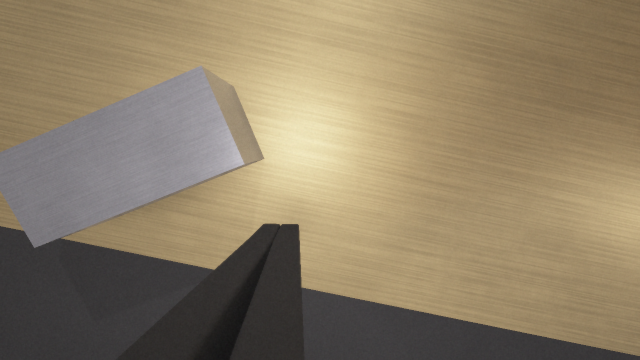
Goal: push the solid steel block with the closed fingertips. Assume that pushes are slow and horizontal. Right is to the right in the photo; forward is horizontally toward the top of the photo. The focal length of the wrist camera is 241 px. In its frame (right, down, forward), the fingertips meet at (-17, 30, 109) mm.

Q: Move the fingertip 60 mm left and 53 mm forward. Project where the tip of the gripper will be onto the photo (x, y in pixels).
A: (135, 126)

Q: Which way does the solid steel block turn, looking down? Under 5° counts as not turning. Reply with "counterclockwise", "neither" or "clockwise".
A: counterclockwise

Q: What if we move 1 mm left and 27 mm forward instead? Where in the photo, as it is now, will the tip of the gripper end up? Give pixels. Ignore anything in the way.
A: (276, 187)

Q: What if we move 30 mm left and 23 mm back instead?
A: (217, 293)
